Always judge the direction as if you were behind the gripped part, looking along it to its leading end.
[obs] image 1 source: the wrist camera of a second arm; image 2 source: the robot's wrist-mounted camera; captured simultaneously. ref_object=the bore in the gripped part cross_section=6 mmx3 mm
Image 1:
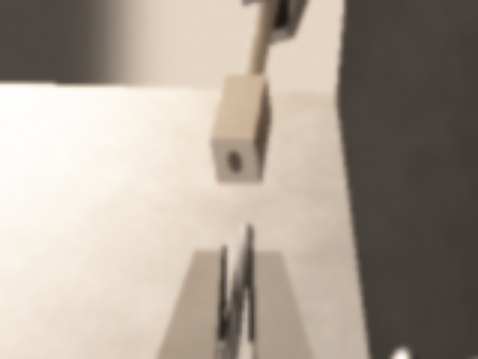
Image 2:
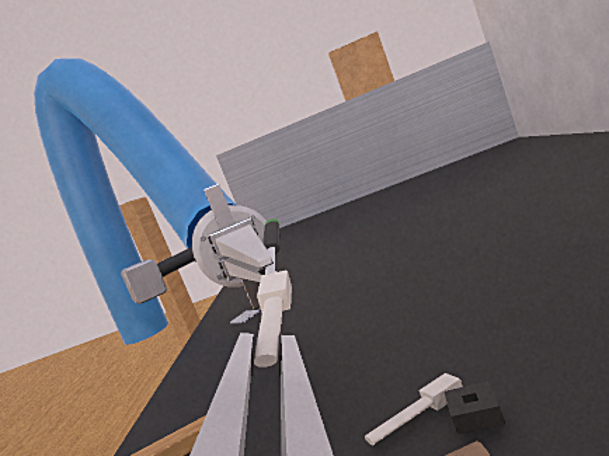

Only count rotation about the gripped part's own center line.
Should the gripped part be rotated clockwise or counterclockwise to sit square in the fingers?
Clockwise
